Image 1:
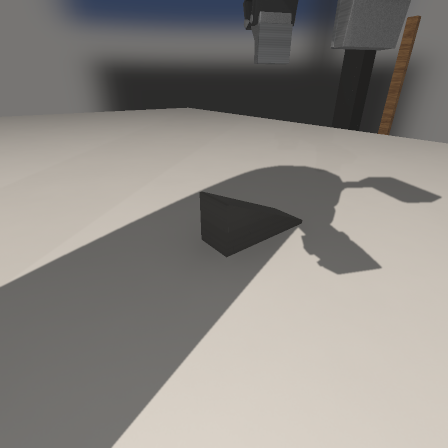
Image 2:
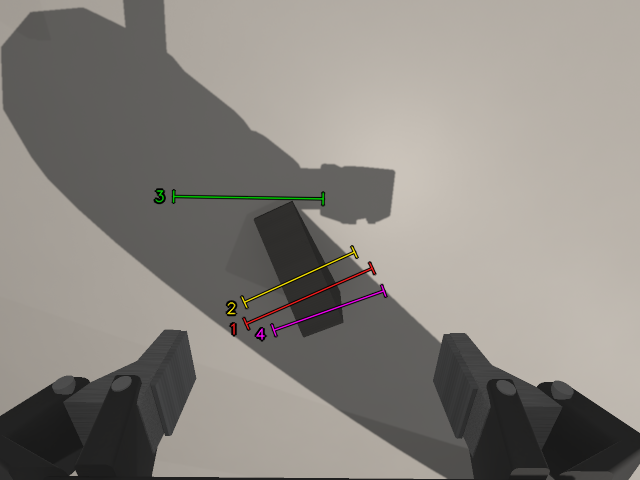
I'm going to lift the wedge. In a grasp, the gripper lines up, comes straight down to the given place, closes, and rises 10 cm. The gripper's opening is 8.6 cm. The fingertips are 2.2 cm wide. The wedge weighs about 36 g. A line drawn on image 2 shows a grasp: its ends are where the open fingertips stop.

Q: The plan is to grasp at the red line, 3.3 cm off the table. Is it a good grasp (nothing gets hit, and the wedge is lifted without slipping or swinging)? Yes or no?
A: No
